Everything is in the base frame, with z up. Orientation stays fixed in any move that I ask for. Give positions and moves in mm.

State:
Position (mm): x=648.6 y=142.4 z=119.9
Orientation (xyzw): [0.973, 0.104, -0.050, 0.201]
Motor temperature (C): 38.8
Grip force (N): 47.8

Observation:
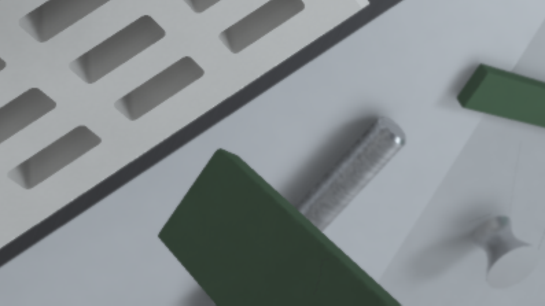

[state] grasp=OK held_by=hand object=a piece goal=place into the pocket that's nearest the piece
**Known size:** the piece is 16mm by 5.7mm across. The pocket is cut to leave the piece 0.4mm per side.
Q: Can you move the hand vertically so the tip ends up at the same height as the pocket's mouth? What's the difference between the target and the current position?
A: x=0.0 y=0.0 z=-30.3
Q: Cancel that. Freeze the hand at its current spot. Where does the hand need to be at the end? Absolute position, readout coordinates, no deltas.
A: x=648.6 y=142.4 z=119.9
